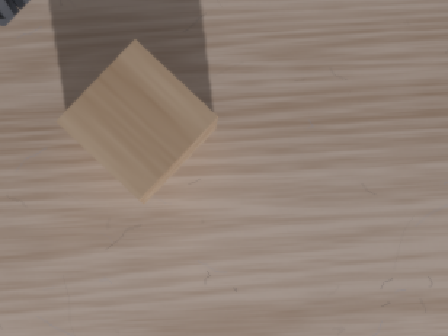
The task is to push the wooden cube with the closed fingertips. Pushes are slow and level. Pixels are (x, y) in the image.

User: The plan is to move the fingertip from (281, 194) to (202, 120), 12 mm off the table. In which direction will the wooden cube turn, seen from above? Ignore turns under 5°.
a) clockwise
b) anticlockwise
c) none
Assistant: b
